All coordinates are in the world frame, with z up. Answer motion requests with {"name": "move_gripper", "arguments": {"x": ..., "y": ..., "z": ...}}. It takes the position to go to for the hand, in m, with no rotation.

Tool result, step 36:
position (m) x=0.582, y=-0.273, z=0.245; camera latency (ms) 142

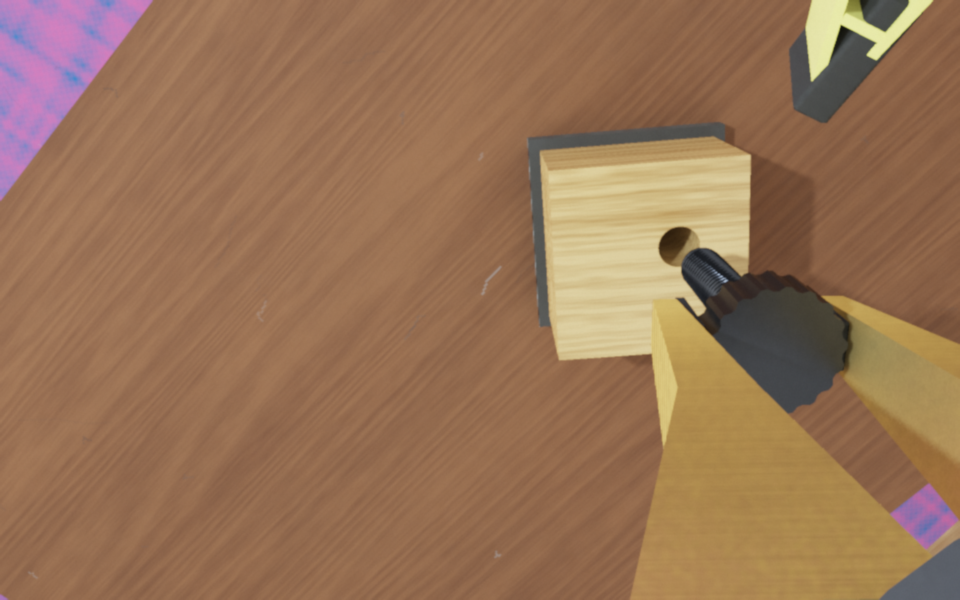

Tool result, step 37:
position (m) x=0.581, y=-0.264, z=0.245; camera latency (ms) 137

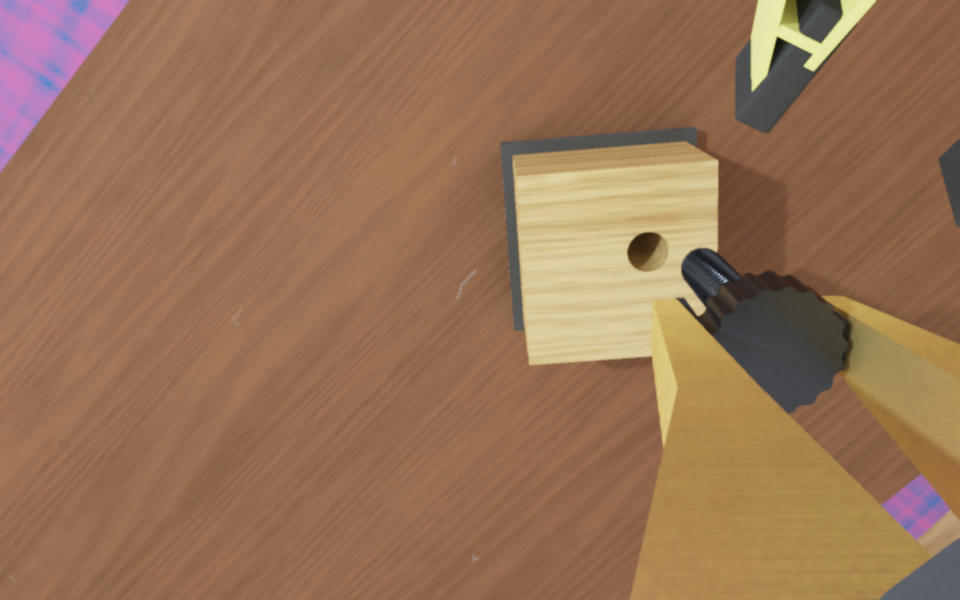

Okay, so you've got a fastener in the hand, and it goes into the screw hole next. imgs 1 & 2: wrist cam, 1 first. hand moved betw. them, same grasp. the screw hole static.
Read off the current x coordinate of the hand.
0.581
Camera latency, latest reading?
137 ms
